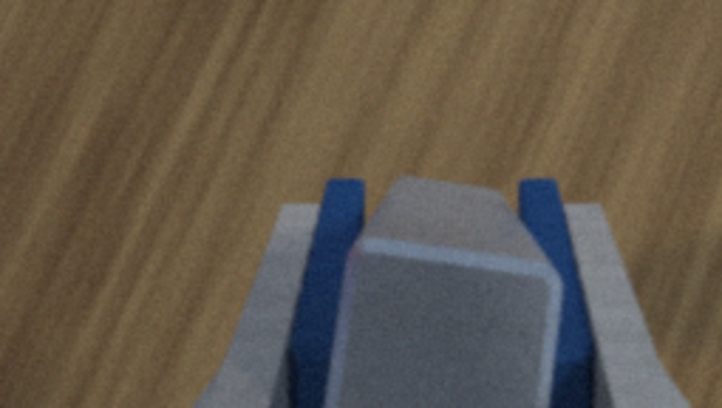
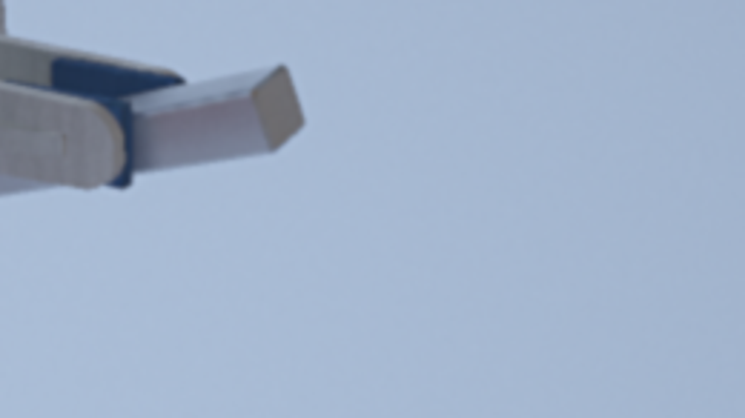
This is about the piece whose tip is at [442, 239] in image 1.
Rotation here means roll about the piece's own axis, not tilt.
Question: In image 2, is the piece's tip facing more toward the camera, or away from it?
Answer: toward
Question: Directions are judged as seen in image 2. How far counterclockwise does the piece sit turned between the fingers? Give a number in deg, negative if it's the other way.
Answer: 8
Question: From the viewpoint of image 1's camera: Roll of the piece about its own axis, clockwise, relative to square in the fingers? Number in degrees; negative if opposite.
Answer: 8
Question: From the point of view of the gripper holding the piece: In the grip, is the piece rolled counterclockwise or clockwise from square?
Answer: clockwise
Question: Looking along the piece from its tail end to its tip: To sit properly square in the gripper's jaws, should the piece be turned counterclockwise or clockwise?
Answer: counterclockwise
